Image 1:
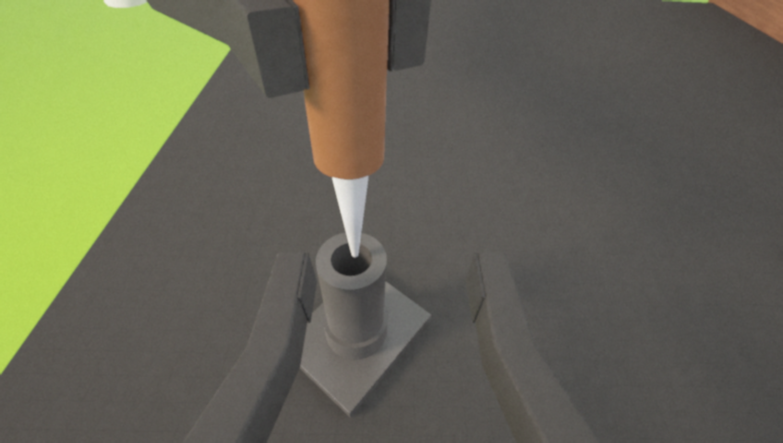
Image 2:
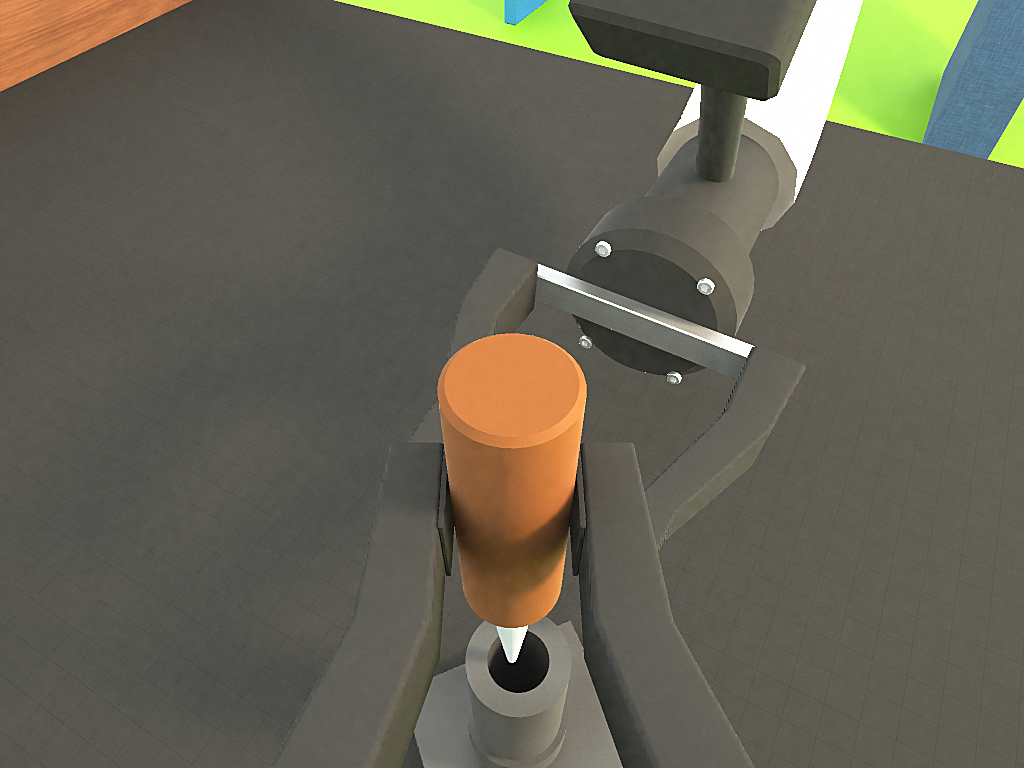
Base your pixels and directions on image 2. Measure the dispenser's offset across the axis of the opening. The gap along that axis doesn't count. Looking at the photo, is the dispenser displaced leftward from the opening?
Yes
